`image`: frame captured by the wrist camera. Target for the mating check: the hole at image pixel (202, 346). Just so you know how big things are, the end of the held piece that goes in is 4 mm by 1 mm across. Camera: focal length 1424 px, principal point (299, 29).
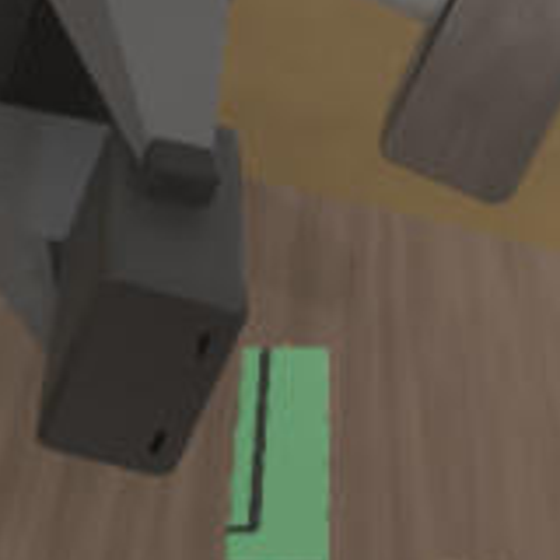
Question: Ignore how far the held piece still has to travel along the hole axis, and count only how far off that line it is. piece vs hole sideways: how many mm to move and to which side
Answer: 9.9 mm, left
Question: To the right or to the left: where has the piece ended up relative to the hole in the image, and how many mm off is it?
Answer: To the right, 9.9 mm
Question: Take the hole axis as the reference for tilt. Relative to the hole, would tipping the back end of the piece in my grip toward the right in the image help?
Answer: Yes
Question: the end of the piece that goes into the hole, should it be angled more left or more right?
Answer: left
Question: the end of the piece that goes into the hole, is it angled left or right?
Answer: right
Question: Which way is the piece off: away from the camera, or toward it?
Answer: toward
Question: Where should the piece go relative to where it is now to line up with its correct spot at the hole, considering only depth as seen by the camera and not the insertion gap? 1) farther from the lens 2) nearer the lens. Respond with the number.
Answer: 1
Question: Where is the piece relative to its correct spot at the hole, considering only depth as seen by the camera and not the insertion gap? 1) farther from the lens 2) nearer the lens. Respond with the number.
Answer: 2
